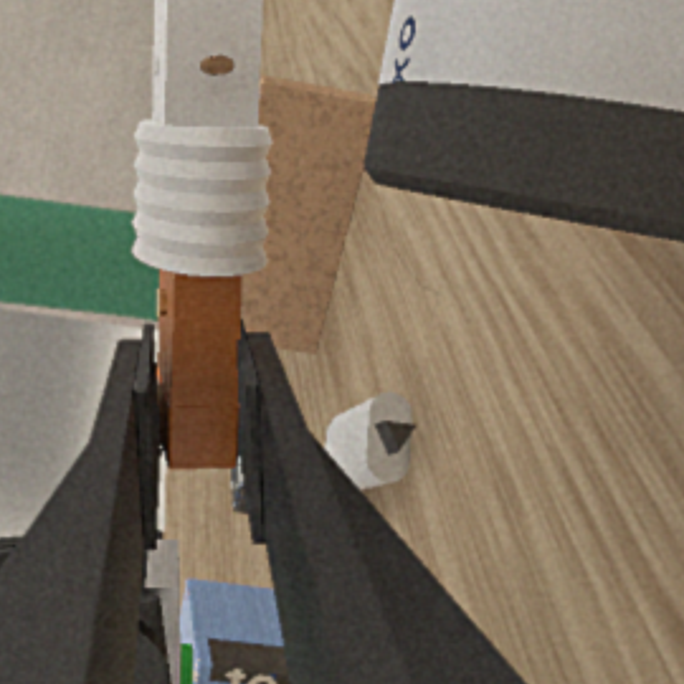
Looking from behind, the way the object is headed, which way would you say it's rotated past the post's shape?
Counterclockwise.

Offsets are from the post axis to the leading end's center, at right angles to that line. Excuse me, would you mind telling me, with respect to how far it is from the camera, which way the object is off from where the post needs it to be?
Too far from the camera

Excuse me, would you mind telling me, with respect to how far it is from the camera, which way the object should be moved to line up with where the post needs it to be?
Nearer the camera

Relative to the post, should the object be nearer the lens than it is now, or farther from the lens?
Nearer

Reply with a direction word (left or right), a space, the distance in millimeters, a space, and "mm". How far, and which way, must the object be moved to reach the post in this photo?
left 5 mm

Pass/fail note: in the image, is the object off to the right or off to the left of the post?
Off to the right

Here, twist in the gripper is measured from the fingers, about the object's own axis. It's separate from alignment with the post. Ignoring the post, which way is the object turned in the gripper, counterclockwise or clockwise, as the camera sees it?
It's turned counterclockwise in the gripper.

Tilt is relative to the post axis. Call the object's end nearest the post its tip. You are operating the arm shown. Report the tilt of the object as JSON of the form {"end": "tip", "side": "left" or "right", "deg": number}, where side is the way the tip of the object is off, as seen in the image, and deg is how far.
{"end": "tip", "side": "left", "deg": 2}

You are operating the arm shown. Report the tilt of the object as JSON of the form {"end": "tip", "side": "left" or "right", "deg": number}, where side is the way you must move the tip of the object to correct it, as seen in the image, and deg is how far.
{"end": "tip", "side": "right", "deg": 2}

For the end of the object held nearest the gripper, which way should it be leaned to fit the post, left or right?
left
